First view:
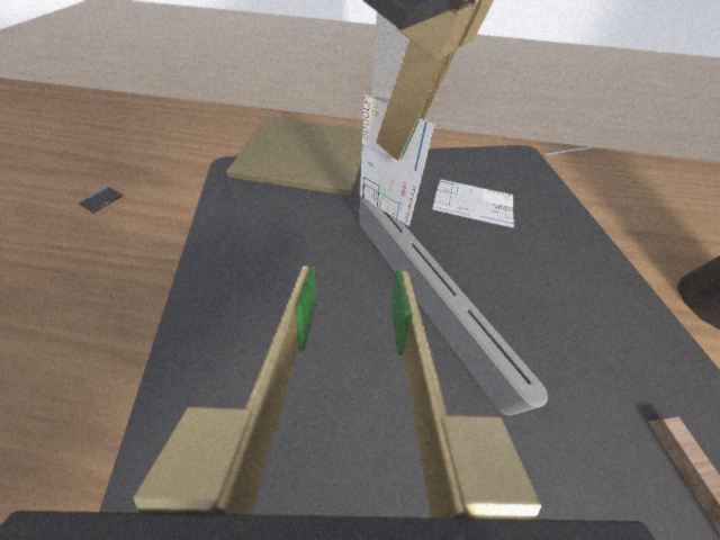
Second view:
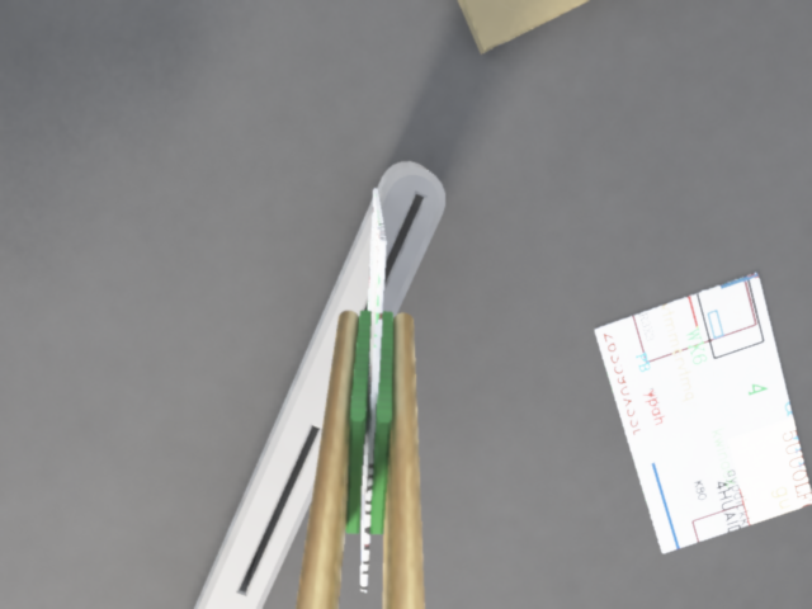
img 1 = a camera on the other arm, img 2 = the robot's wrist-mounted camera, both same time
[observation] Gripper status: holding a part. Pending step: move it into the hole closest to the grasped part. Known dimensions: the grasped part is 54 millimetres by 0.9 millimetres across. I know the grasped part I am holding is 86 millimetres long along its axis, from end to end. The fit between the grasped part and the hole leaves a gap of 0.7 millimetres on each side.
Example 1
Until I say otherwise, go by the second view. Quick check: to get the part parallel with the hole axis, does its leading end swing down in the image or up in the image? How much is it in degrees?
0°
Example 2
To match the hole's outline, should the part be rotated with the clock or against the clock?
with
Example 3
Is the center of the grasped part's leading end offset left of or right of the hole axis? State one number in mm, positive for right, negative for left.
-1.6
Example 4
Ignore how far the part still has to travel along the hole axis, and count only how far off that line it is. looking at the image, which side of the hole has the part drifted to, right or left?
left
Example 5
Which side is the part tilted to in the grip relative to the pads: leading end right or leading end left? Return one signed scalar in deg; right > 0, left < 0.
-1
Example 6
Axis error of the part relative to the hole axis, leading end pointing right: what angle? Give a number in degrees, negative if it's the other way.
-1
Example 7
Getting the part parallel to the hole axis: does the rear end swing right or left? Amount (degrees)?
Left, 1°
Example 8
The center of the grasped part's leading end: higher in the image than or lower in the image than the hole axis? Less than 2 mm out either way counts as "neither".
neither
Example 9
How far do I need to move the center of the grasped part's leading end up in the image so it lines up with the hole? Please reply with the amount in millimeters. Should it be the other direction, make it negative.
-0.2
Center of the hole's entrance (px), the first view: (384, 211)
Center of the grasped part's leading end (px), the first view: (383, 210)
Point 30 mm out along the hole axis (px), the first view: (388, 183)
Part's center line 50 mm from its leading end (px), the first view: (390, 159)
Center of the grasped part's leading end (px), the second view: (370, 293)
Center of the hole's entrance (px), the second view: (376, 293)
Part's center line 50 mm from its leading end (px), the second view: (371, 351)
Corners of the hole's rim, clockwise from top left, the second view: (416, 194), (424, 197), (339, 386), (331, 383)
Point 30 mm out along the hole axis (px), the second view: (376, 322)
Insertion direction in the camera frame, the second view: [-0.04, -0.23, 0.97]
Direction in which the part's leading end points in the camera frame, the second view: [-0.05, -0.24, 0.97]
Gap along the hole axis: 1.5 mm
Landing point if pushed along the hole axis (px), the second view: (370, 292)
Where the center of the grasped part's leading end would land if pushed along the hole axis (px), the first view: (383, 211)
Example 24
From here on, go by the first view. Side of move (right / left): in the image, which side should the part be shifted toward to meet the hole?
Right
